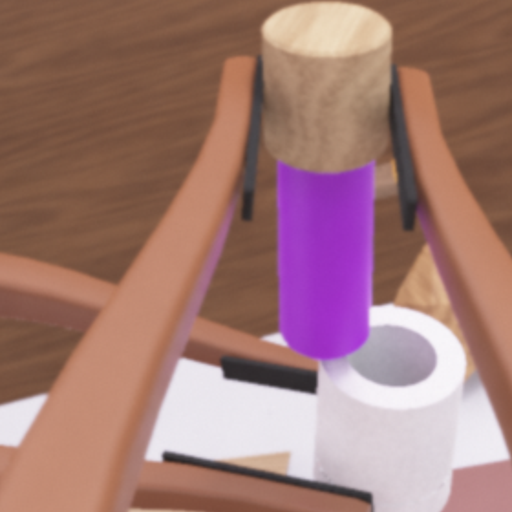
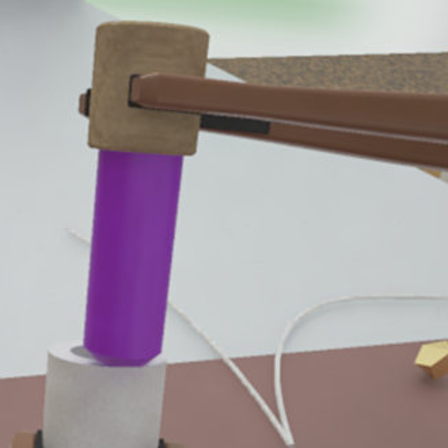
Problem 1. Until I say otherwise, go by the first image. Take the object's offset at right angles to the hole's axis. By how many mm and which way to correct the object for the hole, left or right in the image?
10.1 mm right

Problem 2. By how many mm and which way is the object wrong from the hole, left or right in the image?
10.1 mm left

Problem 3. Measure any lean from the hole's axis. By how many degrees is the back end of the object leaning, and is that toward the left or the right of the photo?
2°, toward the left.

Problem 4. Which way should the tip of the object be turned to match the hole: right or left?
Left
